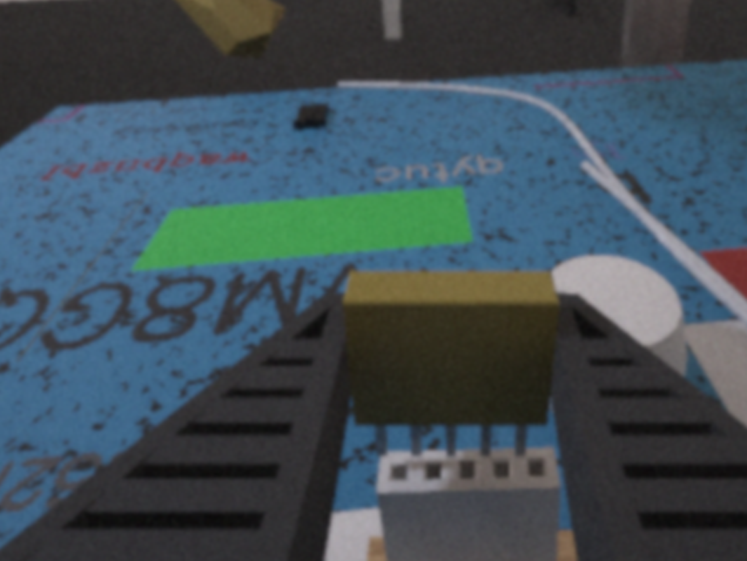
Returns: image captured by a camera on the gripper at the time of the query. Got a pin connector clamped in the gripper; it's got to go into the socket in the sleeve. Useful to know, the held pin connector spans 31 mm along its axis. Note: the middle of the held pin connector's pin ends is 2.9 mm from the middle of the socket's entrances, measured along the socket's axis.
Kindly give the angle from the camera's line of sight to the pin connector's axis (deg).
36°
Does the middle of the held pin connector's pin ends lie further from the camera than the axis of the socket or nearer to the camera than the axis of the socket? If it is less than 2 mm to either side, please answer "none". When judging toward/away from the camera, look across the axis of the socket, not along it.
none
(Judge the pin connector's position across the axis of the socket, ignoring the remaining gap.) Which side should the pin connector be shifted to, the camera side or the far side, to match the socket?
The camera side, 0.9 mm.
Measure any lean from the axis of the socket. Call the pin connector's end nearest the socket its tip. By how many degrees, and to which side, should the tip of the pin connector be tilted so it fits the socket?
2° to the right
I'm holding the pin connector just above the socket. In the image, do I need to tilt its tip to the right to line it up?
Yes
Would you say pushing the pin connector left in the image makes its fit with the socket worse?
Yes
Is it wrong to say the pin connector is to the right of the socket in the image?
Yes
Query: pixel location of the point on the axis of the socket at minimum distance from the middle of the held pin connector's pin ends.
(467, 456)
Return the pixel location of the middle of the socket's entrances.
(467, 469)
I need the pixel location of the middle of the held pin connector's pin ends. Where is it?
(451, 451)
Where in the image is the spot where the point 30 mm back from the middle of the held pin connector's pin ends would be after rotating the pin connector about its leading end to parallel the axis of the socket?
(440, 290)
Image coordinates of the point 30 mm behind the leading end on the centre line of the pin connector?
(451, 290)
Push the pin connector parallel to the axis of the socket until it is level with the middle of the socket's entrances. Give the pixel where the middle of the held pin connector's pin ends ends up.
(451, 464)
